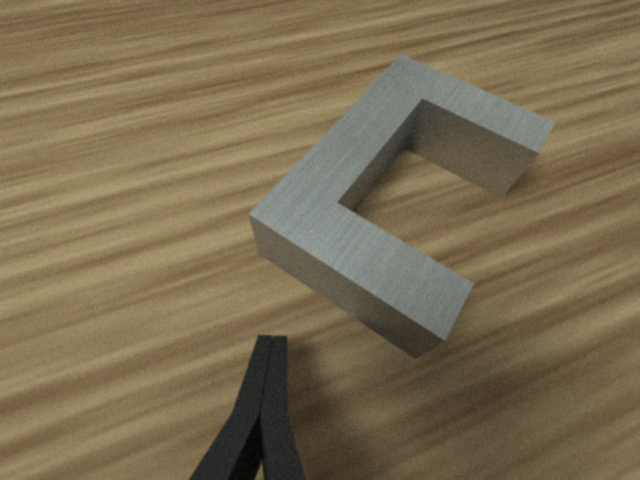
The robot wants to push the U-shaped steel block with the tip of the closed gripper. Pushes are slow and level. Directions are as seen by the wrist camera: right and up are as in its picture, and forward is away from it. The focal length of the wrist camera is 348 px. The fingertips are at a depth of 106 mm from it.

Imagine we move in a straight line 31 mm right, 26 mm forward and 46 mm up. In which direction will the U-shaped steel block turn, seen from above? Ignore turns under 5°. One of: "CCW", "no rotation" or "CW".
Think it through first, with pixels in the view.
The push goes from (273, 359) to (364, 215).
In the view, it goes mostly up.
The center of mass is at (390, 178). Projected to the push's height, it's at (389, 182).
The push's line passes through the center of mass.
Pushing up, through the center of mass, slides it with almost no turn.
Answer: no rotation

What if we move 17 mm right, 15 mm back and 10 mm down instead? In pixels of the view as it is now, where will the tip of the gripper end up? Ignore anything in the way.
(330, 415)

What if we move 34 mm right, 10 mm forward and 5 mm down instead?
(380, 363)
